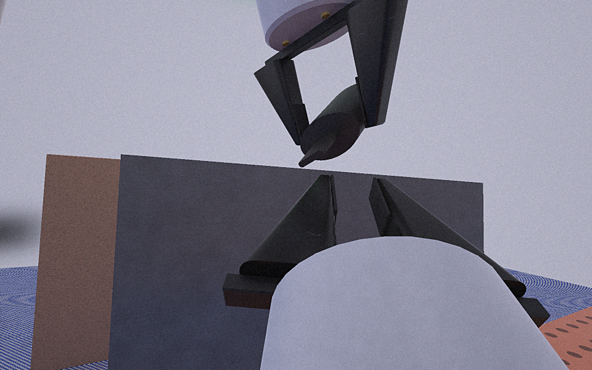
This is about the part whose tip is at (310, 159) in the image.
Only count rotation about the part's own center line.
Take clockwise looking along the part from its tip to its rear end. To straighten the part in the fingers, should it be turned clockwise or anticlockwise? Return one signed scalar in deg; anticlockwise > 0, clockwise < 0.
-16
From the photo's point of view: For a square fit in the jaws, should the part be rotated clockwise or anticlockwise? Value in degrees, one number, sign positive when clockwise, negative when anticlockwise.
16
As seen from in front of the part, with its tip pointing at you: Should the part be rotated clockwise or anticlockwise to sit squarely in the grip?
Clockwise
